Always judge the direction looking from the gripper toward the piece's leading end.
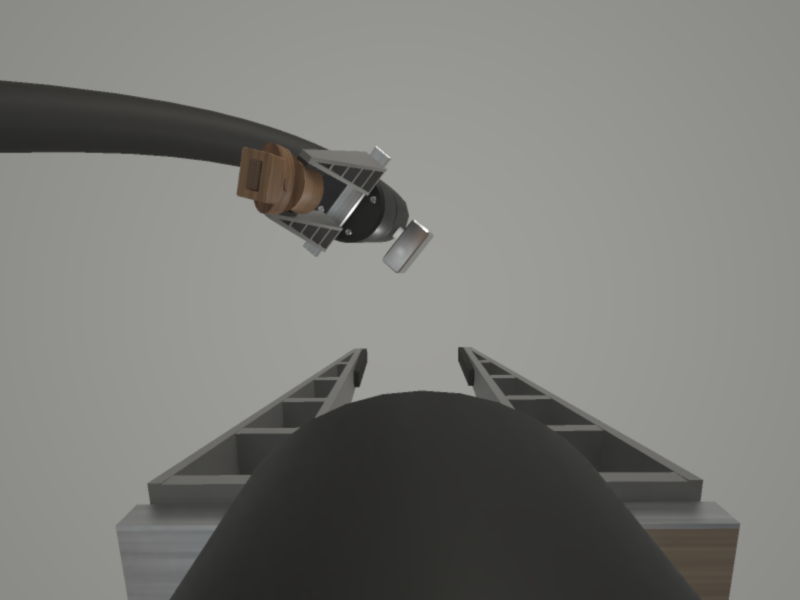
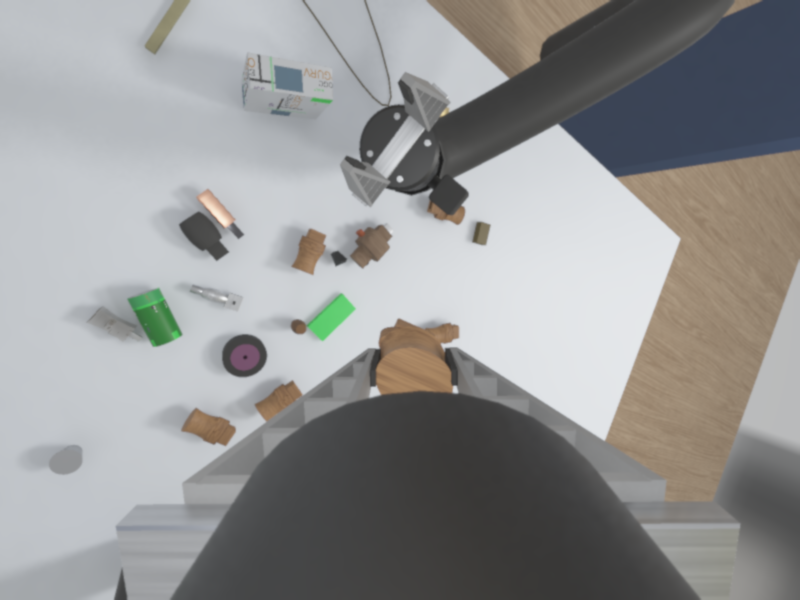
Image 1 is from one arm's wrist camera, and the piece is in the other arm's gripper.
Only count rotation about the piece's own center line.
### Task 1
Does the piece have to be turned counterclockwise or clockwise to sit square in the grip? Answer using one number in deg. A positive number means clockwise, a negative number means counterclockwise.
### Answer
-26

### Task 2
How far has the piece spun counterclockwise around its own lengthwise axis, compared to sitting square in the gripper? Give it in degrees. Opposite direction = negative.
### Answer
-26
